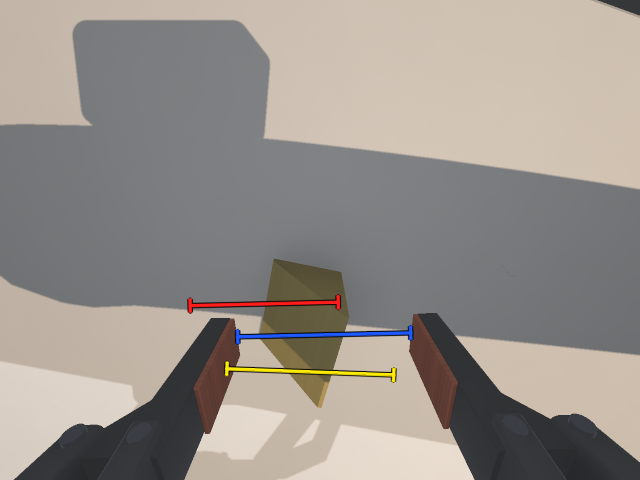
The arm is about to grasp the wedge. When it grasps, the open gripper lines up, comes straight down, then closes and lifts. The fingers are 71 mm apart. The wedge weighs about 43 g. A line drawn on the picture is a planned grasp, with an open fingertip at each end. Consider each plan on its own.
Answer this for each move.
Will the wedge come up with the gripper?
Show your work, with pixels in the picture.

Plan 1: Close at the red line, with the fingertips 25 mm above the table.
Open fingertips: (190, 305) and (338, 302)
Way in: a finger hits the wedge at (341, 325).
Answer: No.

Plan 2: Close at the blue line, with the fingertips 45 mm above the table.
Open fingertips: (237, 336) and (410, 332)
Way in: clear.
Between the pads: nothing. They close 3 mm short of it.
Answer: No.
